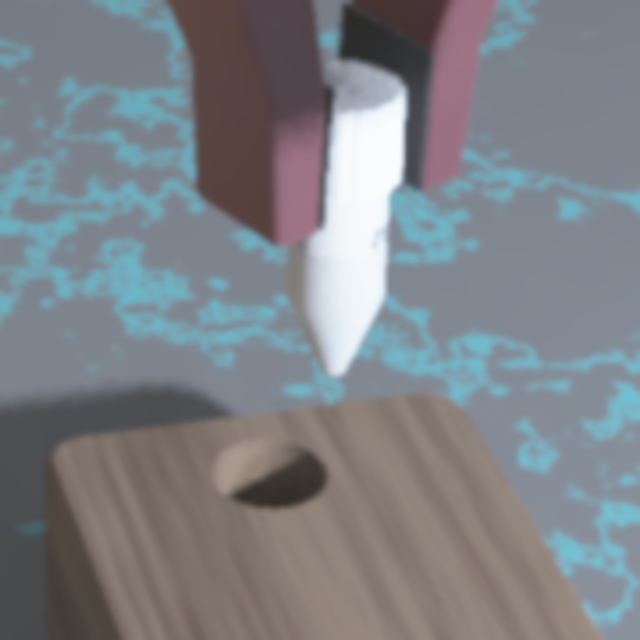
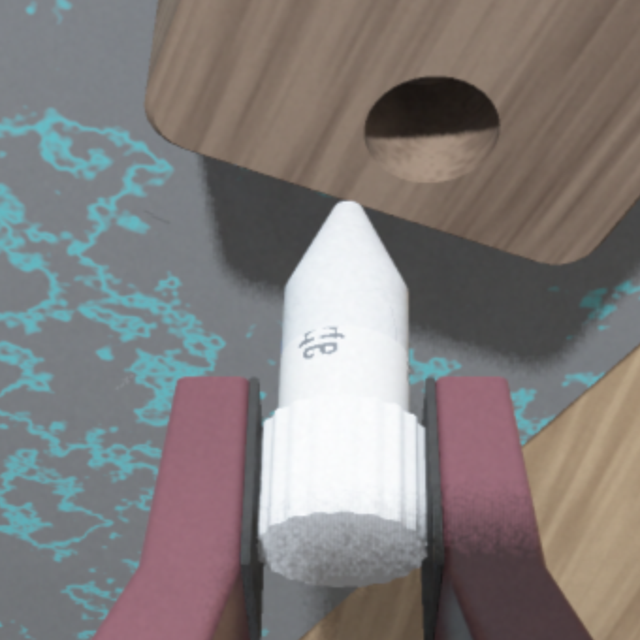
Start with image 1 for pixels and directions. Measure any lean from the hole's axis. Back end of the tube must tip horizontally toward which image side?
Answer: Right

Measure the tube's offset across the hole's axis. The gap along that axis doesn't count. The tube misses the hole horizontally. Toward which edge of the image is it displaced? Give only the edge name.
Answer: right

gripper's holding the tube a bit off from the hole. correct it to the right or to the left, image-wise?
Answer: to the left

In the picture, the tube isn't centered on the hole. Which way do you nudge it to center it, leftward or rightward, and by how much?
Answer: Leftward, 8 mm

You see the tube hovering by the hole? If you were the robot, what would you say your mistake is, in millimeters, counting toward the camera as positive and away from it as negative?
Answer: -7 mm

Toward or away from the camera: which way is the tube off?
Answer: Away from the camera

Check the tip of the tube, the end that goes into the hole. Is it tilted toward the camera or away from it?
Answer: Toward the camera
